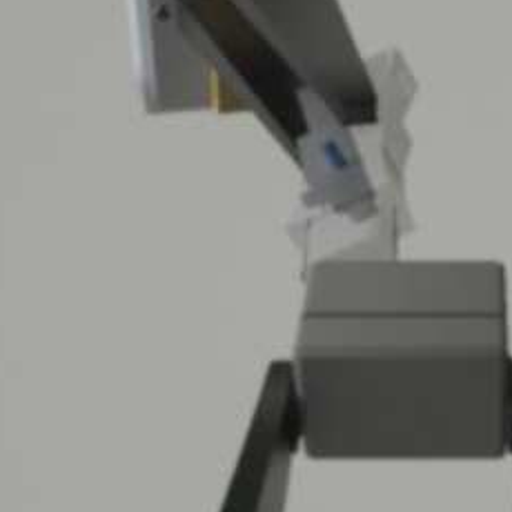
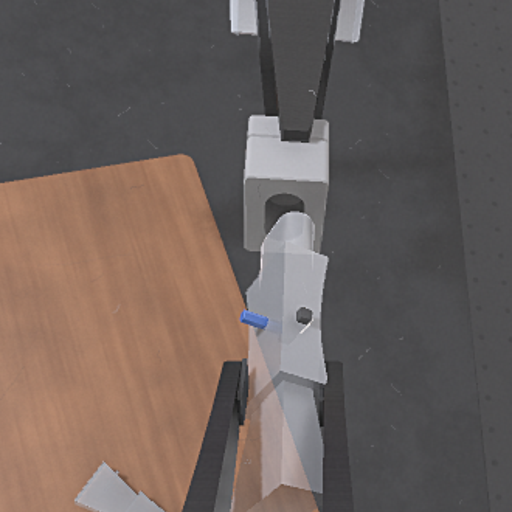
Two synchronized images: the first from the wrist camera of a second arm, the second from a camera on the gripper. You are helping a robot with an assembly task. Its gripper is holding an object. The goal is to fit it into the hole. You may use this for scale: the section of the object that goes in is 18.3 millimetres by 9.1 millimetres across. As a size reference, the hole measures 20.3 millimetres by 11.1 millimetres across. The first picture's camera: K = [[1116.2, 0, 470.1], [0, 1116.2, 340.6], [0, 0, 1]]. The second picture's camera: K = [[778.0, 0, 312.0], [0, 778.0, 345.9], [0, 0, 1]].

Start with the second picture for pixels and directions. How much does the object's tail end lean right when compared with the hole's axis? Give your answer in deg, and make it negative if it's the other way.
0.0

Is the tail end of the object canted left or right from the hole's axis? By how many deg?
0.0°

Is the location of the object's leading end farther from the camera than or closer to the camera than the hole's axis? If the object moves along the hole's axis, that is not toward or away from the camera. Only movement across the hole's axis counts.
closer

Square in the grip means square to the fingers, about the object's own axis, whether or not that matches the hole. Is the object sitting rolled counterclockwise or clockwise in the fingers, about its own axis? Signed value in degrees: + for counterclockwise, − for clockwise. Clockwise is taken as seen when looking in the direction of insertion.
-29.7

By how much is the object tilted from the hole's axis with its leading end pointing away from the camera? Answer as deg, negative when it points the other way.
3.4

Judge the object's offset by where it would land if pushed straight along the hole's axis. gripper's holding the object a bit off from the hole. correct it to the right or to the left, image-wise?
to the left

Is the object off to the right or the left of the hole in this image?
The right

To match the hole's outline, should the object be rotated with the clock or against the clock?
against

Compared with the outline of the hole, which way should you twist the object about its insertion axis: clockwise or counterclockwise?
Twist it counterclockwise.
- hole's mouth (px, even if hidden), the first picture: (409, 315)
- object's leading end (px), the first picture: (348, 270)
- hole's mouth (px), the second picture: (284, 218)
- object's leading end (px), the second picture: (287, 234)
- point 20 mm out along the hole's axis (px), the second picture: (281, 276)
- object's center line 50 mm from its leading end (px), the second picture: (281, 402)
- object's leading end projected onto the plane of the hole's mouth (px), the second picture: (289, 189)
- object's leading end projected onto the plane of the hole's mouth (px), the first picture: (340, 320)

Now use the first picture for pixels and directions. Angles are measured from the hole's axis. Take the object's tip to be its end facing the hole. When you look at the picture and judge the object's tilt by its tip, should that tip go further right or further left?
The tip should go further left.

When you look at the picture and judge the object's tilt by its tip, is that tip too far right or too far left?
The tip is too far right.
